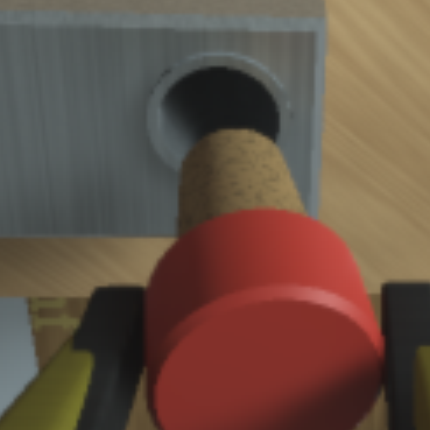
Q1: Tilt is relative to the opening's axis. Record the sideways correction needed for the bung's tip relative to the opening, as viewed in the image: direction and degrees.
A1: Right, 6.7°
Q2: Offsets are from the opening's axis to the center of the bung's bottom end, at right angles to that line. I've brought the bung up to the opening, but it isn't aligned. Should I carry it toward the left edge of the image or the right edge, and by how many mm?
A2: The left edge, 2.7 mm
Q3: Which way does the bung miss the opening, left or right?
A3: right
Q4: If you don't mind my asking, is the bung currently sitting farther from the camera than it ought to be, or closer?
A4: farther
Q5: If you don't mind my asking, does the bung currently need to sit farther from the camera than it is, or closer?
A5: closer
